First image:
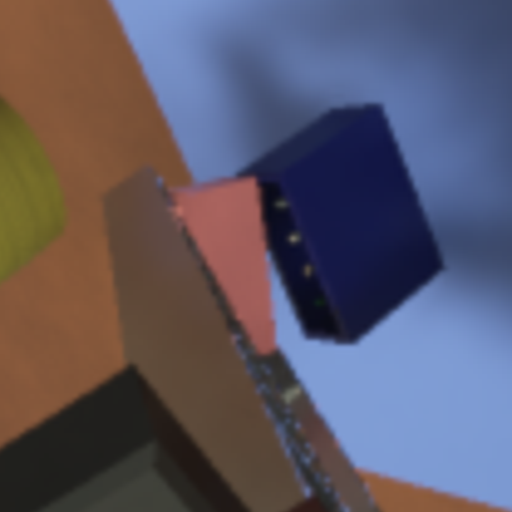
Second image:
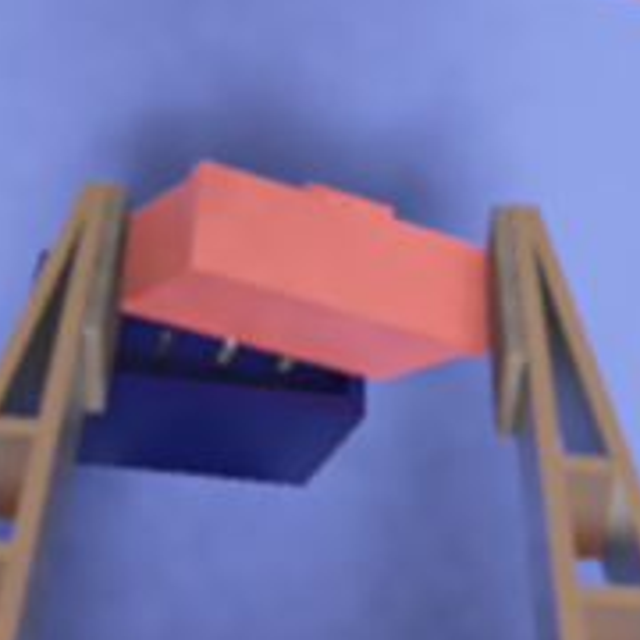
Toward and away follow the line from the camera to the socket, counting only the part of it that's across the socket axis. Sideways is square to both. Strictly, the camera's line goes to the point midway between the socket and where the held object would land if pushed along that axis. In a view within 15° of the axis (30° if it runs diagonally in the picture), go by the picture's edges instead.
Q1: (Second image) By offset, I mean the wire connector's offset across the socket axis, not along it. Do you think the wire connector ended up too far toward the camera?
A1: No
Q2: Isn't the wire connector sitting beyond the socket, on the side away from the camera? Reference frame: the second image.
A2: Yes
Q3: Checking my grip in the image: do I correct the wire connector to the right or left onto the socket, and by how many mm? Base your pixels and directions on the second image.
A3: Left, 2.7 mm
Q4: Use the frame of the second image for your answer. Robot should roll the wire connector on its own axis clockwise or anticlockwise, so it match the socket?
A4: anticlockwise
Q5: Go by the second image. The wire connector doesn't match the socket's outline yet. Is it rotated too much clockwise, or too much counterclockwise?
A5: It's rotated too much clockwise.
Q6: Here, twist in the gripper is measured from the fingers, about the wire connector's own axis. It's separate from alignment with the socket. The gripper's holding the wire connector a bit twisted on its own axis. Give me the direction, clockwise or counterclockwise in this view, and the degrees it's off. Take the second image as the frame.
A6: Clockwise, 3°
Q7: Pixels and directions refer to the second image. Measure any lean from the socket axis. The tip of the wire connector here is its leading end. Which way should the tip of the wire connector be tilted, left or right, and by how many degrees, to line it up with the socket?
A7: Right, 18 degrees
